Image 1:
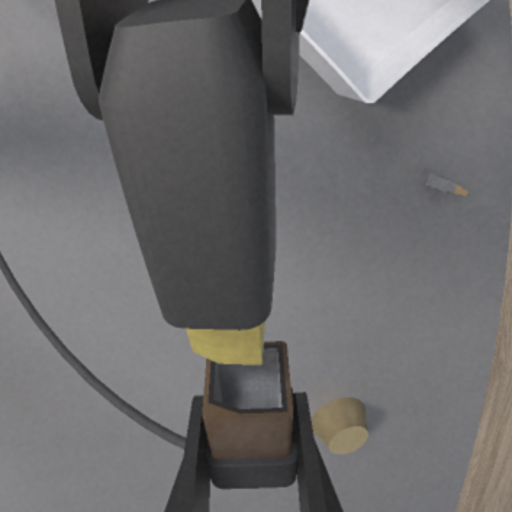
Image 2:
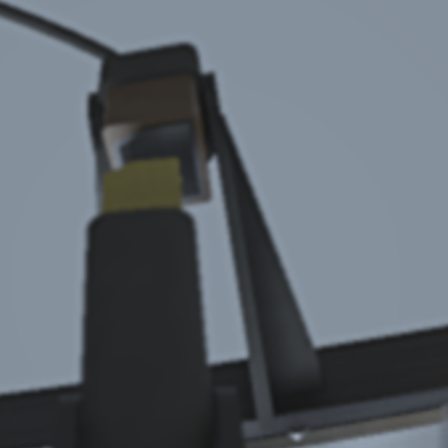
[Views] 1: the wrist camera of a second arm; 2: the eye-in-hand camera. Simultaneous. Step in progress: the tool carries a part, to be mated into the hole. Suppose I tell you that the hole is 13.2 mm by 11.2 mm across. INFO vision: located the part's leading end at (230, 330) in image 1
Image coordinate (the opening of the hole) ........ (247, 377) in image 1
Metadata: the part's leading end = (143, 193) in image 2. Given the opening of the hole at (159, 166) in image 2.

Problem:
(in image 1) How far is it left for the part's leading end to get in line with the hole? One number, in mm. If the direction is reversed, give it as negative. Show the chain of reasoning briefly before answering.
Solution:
Tip at (230, 330), hole at (247, 377)
Gap along the axis ≈ 9.6 mm
Pushed straight in, it lands at (234, 369)
Its miss has a component of 11.5 px left
Scale that way ≈ 5.79 px/mm
Offset = 11.5 / 5.79 = 2.0 mm
Final answer: -2.0
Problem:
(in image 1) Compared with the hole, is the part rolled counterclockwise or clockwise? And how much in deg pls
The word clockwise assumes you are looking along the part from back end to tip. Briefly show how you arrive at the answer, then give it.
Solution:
Across its tip, its midline runs from (197, 329) to (264, 331)
Matched to the hole, that would run from (197, 331) to (264, 328)
So it's rolled about 6° clockwise
Final answer: 6° clockwise
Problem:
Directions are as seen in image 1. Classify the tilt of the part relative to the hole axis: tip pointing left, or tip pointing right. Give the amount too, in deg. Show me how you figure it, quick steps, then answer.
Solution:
Tip at (230, 330)
30 mm back along its center line: (206, 164)
If it were straight, that would be at (214, 147)
The difference has a component of 8.6 px left
At about 8.87 px/mm, that's 8.6 / 8.87 = 1.0 mm
Its back end leans asin(1.0 / 30) = 2° that way, so its tip points right
Final answer: 2° right
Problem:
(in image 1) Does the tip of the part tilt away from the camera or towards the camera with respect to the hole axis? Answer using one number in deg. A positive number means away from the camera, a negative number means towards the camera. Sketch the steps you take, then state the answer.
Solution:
If it were straight, the part would be seen about 46° from end-on
It's seen about 37° from end-on
Its back end leans 46 - 37 = 9° towards the camera, so its tip points away from the camera
Final answer: 9
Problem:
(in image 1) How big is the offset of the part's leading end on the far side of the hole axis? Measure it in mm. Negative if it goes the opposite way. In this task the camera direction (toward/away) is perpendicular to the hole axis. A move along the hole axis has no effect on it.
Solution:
2.0
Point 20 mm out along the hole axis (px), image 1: (240, 285)
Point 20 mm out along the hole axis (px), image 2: (162, 244)
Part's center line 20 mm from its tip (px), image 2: (146, 300)
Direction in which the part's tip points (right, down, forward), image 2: [-0.07, -0.76, 0.65]
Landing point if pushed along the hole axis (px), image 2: (143, 158)
